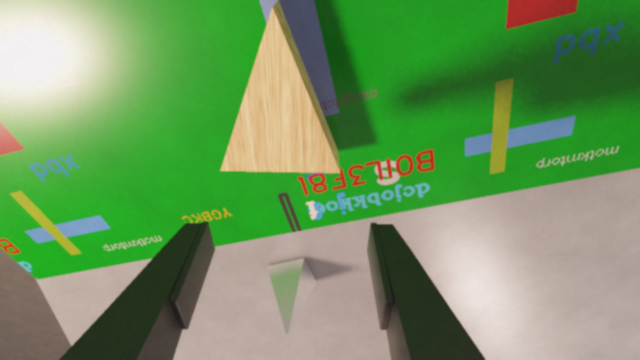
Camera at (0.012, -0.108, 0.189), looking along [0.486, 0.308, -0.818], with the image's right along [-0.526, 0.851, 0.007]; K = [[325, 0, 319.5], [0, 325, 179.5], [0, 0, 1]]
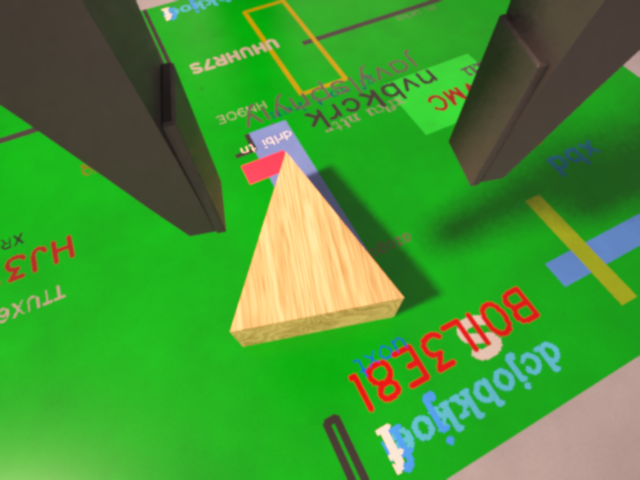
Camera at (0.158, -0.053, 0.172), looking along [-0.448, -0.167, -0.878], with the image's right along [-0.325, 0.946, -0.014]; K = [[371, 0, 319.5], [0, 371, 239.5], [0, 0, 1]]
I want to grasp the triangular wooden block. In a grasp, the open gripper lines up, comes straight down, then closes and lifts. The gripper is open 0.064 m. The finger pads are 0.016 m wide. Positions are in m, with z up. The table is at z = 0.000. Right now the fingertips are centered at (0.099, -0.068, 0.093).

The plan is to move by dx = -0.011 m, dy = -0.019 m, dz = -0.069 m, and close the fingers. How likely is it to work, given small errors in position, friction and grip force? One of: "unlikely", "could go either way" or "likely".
likely

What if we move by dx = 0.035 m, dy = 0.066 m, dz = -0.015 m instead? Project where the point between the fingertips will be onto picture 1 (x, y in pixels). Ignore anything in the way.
(365, 298)

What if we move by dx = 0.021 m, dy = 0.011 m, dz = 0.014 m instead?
(287, 300)
